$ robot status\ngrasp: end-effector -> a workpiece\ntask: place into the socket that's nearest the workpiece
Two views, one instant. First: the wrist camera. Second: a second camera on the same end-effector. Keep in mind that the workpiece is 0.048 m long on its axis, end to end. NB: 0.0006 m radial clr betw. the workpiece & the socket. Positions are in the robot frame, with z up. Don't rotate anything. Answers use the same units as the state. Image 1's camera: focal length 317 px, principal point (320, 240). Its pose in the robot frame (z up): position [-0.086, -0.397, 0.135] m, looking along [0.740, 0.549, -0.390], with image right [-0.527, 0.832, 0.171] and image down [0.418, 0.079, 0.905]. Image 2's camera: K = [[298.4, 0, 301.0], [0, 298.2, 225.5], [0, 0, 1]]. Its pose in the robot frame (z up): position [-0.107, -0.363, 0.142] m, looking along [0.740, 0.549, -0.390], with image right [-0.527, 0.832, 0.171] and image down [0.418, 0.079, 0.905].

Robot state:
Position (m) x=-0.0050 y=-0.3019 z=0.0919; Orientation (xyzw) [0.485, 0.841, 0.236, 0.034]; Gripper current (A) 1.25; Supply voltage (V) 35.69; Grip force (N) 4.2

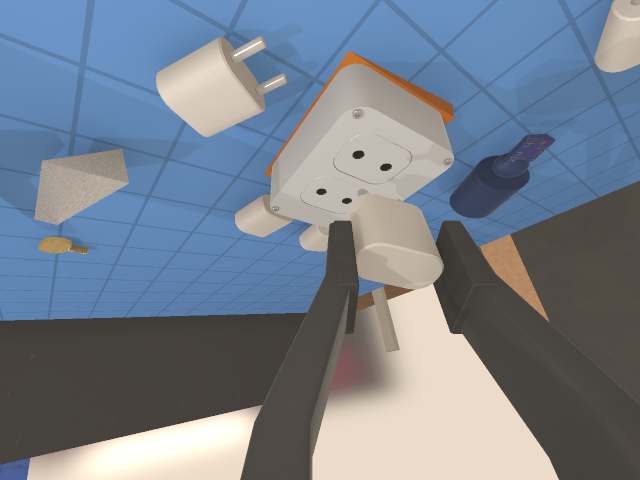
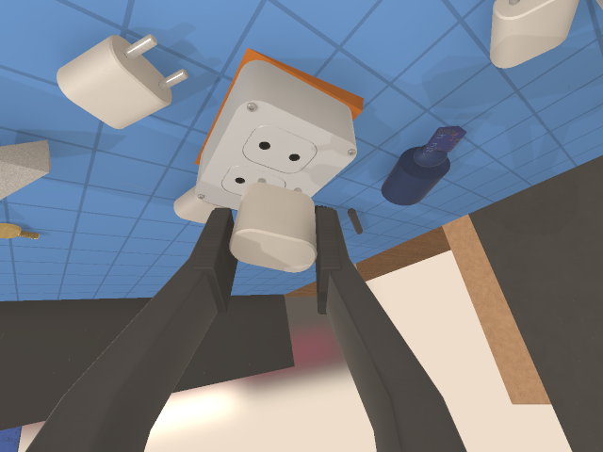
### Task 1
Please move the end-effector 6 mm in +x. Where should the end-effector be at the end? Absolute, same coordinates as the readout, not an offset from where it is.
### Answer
x=0.0010 y=-0.3019 z=0.0919
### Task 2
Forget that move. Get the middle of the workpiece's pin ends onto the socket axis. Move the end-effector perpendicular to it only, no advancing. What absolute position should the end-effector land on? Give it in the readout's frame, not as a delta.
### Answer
x=-0.0025 y=-0.3008 z=0.0921
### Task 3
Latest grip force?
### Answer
4.2 N
